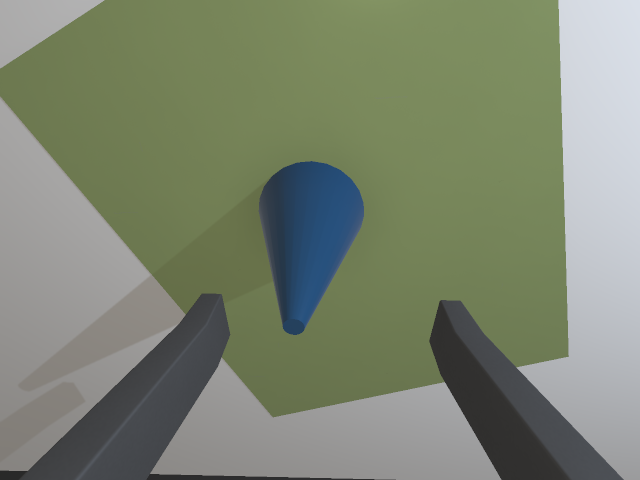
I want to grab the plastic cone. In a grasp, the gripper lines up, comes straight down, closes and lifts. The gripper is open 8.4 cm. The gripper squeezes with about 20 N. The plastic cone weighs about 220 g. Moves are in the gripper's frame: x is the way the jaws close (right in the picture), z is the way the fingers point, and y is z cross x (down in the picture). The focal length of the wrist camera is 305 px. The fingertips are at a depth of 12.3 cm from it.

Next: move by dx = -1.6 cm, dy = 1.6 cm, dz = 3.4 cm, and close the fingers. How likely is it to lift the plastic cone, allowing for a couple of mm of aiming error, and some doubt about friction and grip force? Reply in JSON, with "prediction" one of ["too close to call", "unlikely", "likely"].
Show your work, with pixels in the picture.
Open fingertips: (221, 292) and (379, 296)
Their height above the table: 9.5 cm
Way in: clear.
The fingers overlap it by 2.5 cm from their tips.
Width at the pads: 2.4 cm
Once gripped, the pads press on it about 15° from head-on.
Weight: about 220 g
Center of mass: (307, 234), 0.1 cm horizontally from the middle of where it's gripped
The pads can hold that.
Answer: {"prediction": "likely"}
